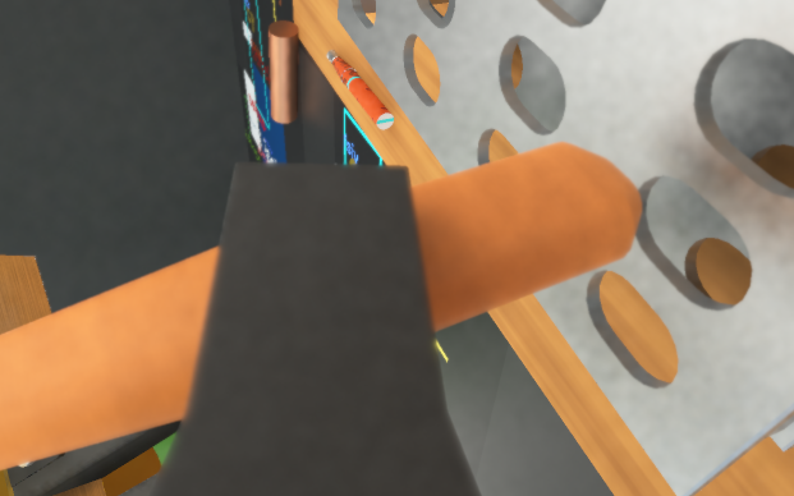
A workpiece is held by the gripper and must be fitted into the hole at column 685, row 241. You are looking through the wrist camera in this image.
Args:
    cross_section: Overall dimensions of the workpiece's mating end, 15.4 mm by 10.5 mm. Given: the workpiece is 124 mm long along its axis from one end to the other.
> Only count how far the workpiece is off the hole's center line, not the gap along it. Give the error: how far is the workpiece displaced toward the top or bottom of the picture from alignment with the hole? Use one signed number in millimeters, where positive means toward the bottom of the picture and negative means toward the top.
-7.9 mm
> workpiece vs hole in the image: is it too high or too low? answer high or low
high
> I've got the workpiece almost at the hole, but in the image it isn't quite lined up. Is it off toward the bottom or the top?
top
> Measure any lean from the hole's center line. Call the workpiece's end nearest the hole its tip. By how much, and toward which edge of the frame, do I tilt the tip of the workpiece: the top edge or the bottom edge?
3° toward the bottom edge
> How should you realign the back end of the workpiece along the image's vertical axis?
Tilt it up
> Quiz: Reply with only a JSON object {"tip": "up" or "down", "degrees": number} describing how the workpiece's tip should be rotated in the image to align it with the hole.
{"tip": "down", "degrees": 3}
